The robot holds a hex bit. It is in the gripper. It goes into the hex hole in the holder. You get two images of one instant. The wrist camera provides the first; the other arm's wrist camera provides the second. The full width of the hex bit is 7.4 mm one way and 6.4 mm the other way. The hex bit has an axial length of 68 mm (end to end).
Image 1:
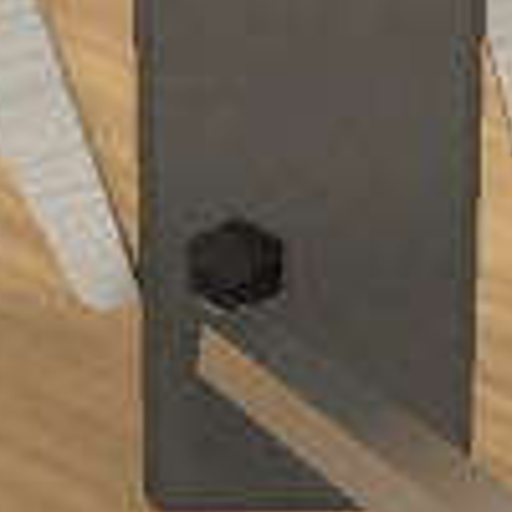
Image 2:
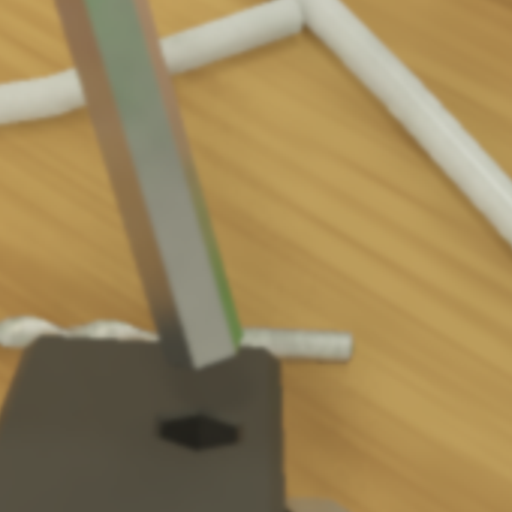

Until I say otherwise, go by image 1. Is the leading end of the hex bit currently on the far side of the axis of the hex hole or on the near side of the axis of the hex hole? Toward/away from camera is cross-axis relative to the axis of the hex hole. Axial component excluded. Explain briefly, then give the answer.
Image 1: tip at (237, 348), hex hole at (237, 270)
Image 2: tip at (206, 354), hex hole at (198, 427)
Let g be the gap along the axis, d the offset away from image 1's camera, and s the offset to the right in image 1
s ≈ -0.8 mm
In image 1 it looks 5.8 mm out along the axis: 0.28 g + 0.96 d + 0.01 s = 5.8
In image 2 it looks 6.7 mm out along the axis: 0.89 g + 0.44 d - 0.05 s = 6.7
Solving: g = 5.2 mm, d = 4.5 mm
Answer: Far side

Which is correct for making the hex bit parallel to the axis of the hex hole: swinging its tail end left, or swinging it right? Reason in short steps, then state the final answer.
Tip at (237, 348)
30 mm back along its center line: (403, 474)
If it were straight, that would be at (257, 497)
The difference has a component of 148.3 px right
At about 16.0 px/mm, that's 148.3 / 16.0 = 9.3 mm
Its tail end leans asin(9.3 / 30) = 18° that way, so its tip points left
Answer: Left

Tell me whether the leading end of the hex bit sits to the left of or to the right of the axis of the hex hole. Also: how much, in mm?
0.8 mm left

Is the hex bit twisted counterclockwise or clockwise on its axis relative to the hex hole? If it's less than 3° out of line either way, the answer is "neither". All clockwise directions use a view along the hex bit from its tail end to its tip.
Clockwise
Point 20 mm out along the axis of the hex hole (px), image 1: (249, 352)
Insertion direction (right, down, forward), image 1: [-0.04, -0.33, 0.94]
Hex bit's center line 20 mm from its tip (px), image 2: (144, 147)
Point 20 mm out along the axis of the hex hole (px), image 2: (212, 211)
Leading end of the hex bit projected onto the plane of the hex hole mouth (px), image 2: (203, 405)
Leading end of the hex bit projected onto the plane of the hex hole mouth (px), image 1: (235, 327)

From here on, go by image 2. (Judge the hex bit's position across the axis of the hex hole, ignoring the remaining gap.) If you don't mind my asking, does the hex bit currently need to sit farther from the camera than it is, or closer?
closer

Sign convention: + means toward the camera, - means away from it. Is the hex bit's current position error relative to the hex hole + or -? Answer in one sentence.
The error is -.
